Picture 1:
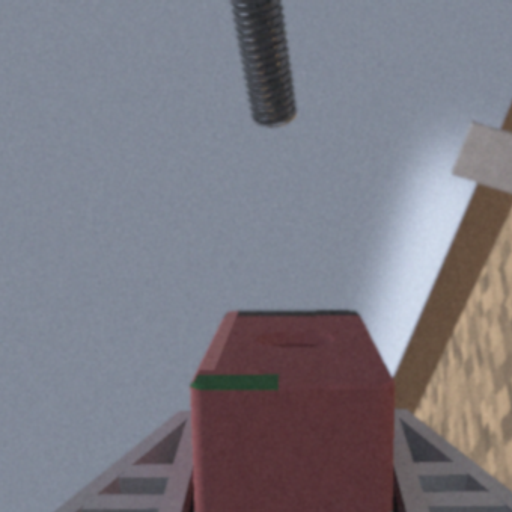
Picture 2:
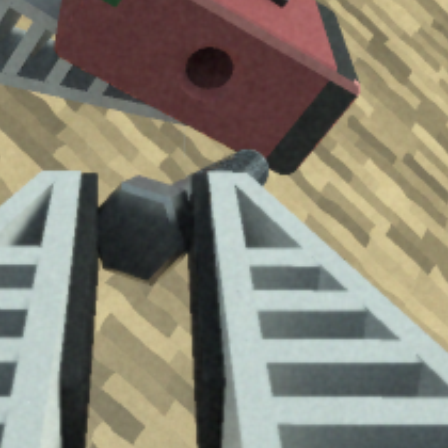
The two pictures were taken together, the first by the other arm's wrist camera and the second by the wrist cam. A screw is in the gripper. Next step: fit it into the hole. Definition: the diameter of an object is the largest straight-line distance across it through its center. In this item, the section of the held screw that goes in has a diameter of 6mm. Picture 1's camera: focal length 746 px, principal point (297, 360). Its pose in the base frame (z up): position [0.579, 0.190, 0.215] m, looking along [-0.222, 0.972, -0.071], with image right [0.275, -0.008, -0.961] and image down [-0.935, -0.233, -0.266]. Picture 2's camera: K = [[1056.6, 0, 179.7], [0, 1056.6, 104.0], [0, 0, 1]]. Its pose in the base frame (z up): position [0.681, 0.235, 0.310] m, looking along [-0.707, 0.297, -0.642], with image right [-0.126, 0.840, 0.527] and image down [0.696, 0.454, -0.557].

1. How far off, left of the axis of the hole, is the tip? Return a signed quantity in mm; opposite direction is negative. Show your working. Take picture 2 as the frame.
Tip at (248, 170), hole at (209, 72)
Gap along the axis ≈ 27.9 mm
Pushed straight in, it lands at (234, 69)
Its miss has a component of 24.2 px right
Scale that way ≈ 6.36 px/mm
Offset = 24.2 / 6.36 = 3.8 mm
=> -3.8

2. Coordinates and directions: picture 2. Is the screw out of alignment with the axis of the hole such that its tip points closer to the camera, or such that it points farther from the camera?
farther

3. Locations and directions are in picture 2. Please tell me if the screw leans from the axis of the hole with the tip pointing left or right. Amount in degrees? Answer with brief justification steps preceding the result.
Tip at (248, 170)
30 mm back along its center line: (169, 215)
If it were straight, that would be at (271, 324)
The difference has a component of 86.7 px left
At about 9.16 px/mm, that's 86.7 / 9.16 = 9.5 mm
Its tail end leans asin(9.5 / 30) = 18° that way, so its tip points right
=> right, 18 deg
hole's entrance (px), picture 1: (295, 338)
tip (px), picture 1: (274, 117)
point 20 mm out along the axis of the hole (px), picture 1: (294, 181)
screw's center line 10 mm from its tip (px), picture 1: (261, 37)
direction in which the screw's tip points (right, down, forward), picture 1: [0.13, 0.70, 0.70]
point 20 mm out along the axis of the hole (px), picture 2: (217, 141)
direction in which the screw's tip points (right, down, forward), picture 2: [0.35, -0.10, 0.93]
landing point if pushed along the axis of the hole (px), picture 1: (277, 334)
